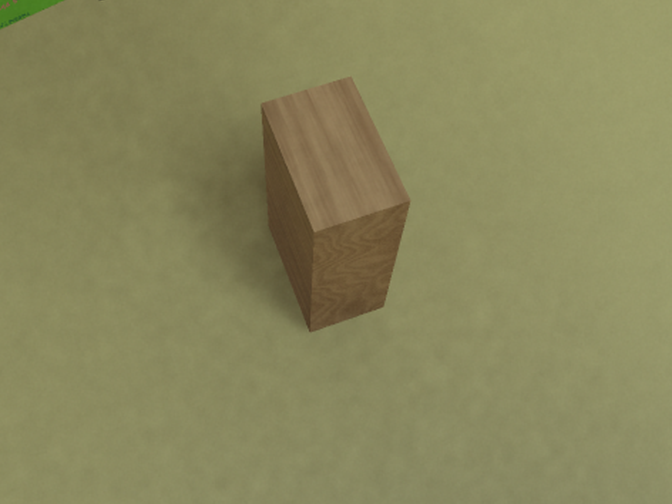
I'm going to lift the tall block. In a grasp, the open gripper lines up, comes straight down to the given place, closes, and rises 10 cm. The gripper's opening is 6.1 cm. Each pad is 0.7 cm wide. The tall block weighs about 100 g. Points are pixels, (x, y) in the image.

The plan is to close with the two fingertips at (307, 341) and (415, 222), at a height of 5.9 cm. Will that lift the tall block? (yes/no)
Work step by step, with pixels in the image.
Way in: clear.
The fingers overlap it by 3.7 cm from their tips.
They meet a corner or a slope.
That's too steep for friction to hold.
Answer: no
